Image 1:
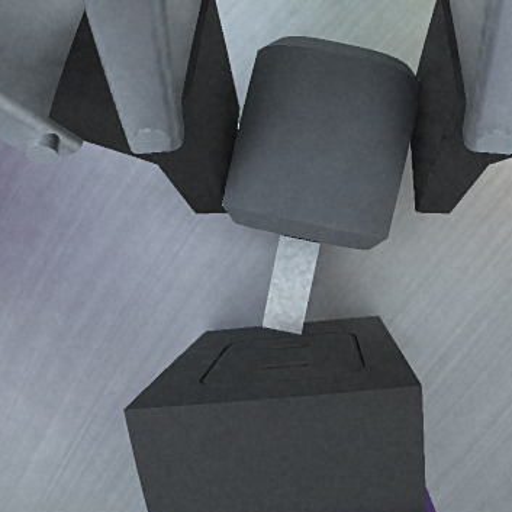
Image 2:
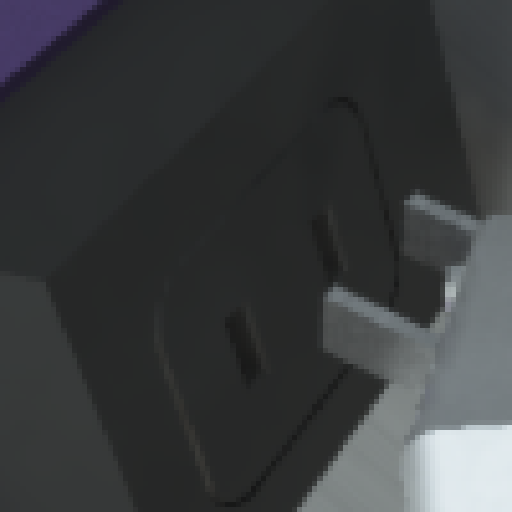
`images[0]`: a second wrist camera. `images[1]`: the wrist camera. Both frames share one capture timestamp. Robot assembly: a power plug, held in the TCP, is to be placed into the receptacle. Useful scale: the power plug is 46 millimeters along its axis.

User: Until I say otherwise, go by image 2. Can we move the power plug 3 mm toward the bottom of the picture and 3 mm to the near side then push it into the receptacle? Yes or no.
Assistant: No. Tilt the power plug's tail end 13.4° toward the top of the picture and 10.7° to the near side, pivoting on its tip. Then make that move, and slide it straight in.
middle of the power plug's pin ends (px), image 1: [284, 322]
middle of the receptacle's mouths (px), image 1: [285, 355]
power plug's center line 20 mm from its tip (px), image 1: [308, 207]
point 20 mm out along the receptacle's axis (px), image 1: [273, 232]
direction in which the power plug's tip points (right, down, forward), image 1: [-0.22, 0.94, 0.24]
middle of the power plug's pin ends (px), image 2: [365, 267]
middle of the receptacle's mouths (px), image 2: [290, 296]
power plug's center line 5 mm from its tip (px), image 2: [416, 290]
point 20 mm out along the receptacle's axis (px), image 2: [501, 336]
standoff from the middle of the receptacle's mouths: 5 mm
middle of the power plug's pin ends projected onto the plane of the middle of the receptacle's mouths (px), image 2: [320, 258]
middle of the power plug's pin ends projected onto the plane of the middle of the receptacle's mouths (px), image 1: [287, 348]
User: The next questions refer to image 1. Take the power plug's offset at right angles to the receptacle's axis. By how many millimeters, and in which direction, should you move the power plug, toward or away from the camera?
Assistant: 5 mm toward the camera
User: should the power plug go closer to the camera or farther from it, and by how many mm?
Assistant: closer to the camera, 5 mm
